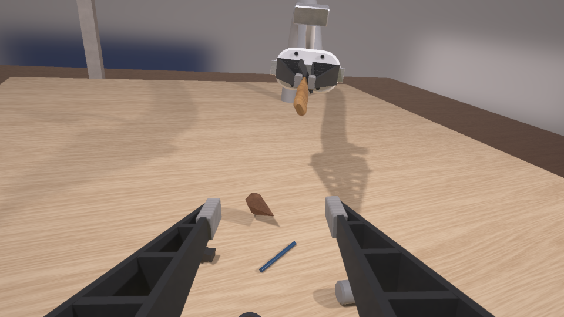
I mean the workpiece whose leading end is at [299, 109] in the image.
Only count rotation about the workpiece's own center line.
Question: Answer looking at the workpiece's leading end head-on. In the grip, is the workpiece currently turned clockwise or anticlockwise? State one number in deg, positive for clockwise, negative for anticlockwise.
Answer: -32
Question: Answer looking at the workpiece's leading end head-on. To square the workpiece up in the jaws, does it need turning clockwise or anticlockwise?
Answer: Clockwise
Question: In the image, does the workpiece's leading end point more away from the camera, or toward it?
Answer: Toward
